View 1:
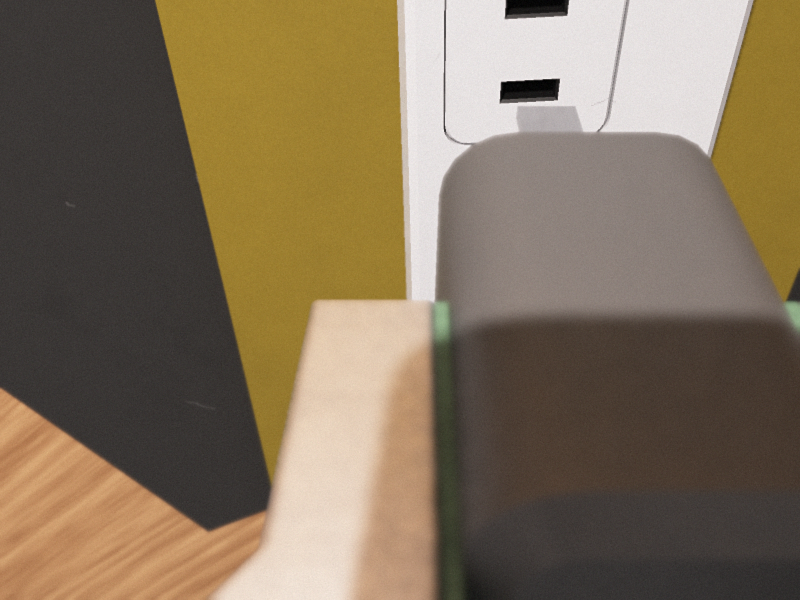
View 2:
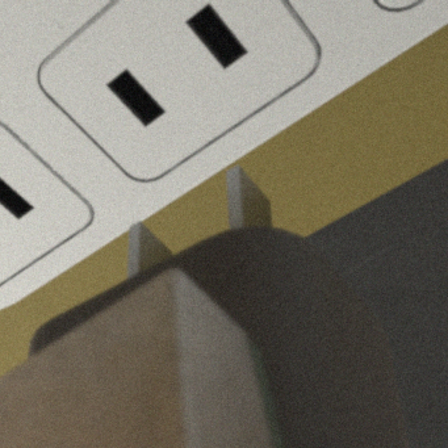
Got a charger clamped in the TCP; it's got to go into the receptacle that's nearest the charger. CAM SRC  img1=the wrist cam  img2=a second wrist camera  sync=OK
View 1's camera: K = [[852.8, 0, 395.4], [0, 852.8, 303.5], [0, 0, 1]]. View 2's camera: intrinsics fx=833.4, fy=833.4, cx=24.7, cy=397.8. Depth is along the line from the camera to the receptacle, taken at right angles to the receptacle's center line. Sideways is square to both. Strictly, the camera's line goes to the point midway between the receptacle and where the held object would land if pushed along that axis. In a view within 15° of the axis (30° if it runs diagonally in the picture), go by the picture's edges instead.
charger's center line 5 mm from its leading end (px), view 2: (198, 243)
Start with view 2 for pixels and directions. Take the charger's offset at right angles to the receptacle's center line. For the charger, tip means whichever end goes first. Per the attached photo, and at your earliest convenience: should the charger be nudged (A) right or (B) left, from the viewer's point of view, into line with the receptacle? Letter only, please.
B
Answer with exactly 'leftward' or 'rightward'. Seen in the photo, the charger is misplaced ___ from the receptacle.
rightward
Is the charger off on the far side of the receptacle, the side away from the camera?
Yes
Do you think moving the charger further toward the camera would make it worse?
No
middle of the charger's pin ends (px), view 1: (538, 159)
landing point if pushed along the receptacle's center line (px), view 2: (192, 87)
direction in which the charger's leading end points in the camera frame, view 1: [0.00, -0.67, 0.74]
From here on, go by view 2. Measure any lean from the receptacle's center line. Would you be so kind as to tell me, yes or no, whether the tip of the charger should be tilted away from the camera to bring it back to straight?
Yes
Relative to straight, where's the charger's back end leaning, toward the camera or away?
It's leaning away from the camera.
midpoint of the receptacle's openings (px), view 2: (175, 69)
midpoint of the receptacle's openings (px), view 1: (533, 49)
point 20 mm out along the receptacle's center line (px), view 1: (561, 131)
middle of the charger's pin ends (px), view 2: (197, 211)
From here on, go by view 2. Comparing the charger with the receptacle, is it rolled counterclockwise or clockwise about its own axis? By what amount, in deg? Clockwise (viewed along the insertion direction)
clockwise, 1.9°
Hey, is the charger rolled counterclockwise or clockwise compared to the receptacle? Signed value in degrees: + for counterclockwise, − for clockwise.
-1.9
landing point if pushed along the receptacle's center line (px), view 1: (506, 51)
